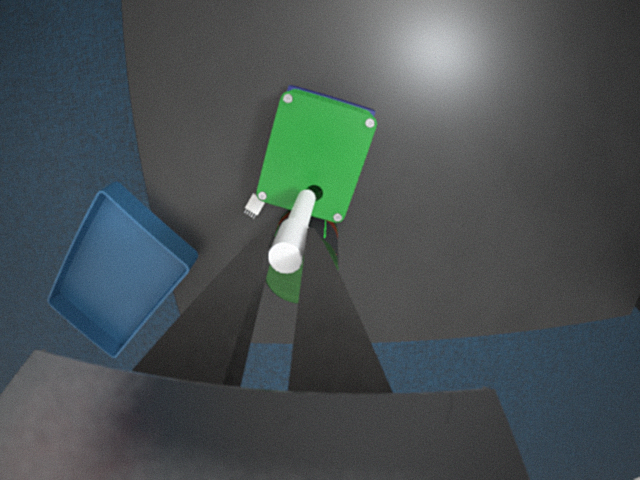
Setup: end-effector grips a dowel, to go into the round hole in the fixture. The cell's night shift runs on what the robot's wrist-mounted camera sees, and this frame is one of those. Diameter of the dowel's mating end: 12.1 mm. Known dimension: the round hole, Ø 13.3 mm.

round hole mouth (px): (314, 193)
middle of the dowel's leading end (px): (306, 198)
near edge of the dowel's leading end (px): (308, 189)
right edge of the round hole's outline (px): (322, 195)
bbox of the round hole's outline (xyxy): [305, 185, 322, 201]
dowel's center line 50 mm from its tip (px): (295, 228)
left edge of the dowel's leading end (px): (298, 196)
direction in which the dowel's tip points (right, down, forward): [0.09, -0.45, 0.89]
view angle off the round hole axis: 20°
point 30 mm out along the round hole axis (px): (311, 207)
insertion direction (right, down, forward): [0.04, -0.45, 0.89]
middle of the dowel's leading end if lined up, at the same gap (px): (312, 205)
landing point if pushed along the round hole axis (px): (309, 186)
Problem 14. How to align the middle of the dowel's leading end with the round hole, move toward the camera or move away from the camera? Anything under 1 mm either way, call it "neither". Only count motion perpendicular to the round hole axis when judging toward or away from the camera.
away
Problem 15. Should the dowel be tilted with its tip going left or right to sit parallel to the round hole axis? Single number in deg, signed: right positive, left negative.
-3
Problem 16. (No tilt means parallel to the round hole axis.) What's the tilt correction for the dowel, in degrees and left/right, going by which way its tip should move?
3° left
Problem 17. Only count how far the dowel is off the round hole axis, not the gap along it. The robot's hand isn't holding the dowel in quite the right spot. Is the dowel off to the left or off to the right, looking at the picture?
It's off to the left.
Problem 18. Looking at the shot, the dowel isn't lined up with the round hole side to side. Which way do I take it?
Right
